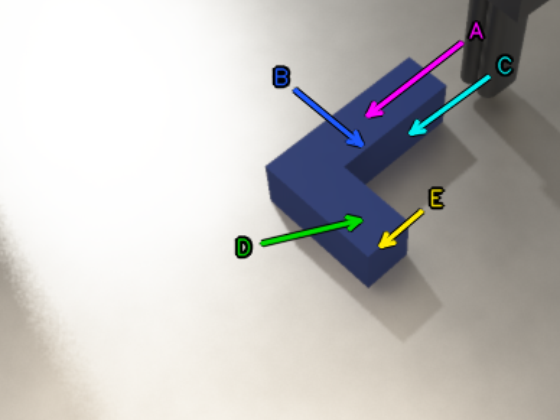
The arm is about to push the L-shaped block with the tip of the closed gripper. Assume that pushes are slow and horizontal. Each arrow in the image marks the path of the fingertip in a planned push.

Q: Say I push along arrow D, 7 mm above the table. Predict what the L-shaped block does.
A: It slides, and turns counterclockwise by about 15° (seen from above).
